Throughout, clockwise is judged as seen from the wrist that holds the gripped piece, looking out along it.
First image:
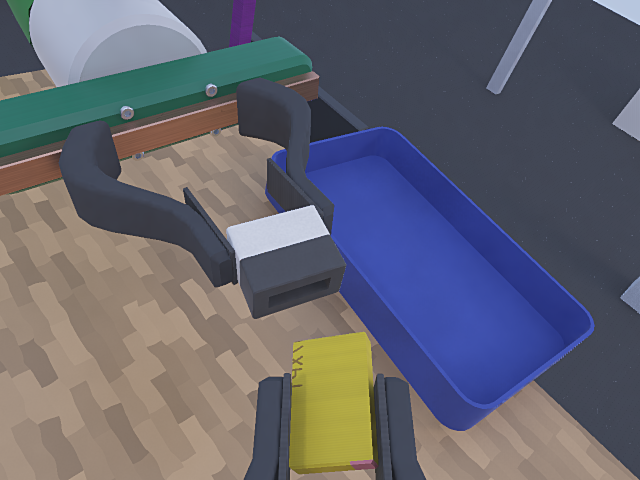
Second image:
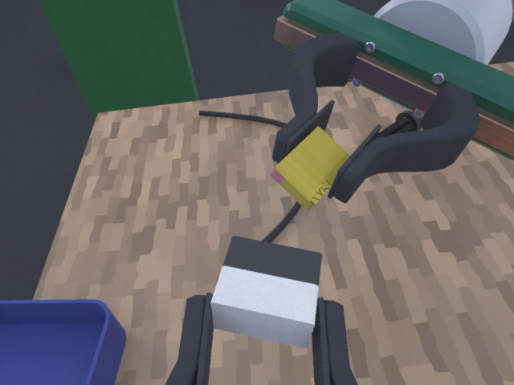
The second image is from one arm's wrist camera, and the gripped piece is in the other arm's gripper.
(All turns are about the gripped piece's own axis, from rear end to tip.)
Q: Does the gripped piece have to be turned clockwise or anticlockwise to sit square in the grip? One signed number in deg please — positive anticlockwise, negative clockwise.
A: -18

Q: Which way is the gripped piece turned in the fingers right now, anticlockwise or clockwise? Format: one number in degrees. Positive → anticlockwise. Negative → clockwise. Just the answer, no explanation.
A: 18

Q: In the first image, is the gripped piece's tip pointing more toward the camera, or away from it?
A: away
